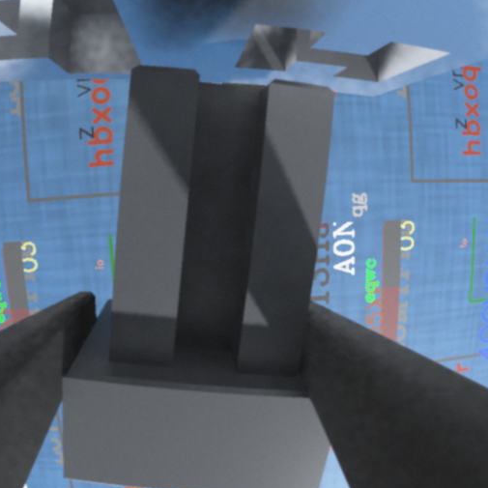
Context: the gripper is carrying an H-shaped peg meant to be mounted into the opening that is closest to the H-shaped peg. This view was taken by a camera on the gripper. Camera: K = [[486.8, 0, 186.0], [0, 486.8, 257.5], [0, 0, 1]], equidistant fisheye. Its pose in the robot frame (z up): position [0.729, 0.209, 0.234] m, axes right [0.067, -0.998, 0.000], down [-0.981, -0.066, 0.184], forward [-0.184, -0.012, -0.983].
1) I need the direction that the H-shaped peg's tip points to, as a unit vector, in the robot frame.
[1.00, -0.03, 0.00]

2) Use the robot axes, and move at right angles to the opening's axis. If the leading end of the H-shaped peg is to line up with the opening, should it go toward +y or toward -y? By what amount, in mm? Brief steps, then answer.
Move to the right ≈ 23.8 mm, along [0.03, -0.98, 0.18]
Move further from the camera ≈ -1.1 mm, along [0.00, -0.18, -0.98]
y: 23.8 × -0.98 + -1.1 × -0.18 = -23.1 mm
Answer: -y, 23.1 mm

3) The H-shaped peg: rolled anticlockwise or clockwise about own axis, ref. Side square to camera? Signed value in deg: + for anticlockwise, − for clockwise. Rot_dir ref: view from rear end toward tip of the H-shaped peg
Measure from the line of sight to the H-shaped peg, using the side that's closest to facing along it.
-4

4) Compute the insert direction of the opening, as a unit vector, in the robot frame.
[1.00, 0.03, 0.00]

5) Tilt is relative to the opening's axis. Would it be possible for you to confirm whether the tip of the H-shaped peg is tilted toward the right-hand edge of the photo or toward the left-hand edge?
It is tilted toward the right-hand edge.

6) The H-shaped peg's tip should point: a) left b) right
a

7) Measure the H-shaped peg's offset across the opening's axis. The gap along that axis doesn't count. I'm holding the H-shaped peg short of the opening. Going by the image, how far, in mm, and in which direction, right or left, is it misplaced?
23.8 mm, left

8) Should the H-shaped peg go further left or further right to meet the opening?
right

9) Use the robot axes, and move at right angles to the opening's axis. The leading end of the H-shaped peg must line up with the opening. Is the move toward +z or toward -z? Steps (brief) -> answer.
Move to the right ≈ 23.8 mm, along [0.03, -0.98, 0.18]
Move further from the camera ≈ -1.1 mm, along [0.00, -0.18, -0.98]
z: 23.8 × 0.18 + -1.1 × -0.98 = 5.4 mm
Answer: +z

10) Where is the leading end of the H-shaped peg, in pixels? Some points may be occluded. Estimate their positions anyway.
(227, 88)

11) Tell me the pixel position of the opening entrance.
(330, 58)

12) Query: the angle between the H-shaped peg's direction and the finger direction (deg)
90°

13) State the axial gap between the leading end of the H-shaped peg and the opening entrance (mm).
8.5 mm

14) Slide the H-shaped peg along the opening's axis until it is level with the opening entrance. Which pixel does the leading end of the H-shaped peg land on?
(228, 54)

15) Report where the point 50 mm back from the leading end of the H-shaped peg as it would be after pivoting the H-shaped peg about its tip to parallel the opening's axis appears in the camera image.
(217, 297)
